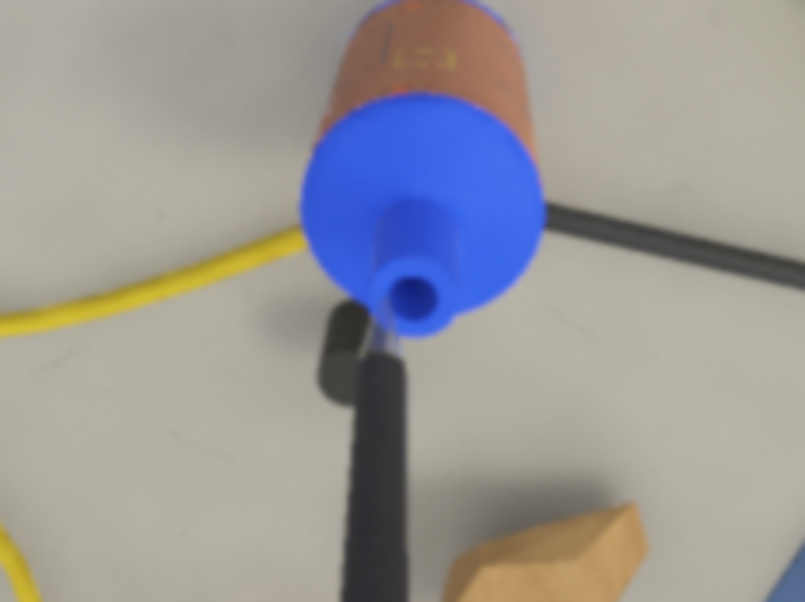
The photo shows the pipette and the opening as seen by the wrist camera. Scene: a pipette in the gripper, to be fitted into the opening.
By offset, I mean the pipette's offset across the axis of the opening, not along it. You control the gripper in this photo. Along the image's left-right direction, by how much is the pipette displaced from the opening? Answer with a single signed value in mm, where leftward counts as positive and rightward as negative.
+4.3 mm
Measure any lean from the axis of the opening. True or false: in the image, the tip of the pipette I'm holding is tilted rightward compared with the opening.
False
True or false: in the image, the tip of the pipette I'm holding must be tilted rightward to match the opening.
True
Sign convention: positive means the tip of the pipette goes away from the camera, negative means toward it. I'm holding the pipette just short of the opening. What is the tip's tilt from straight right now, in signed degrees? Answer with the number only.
3
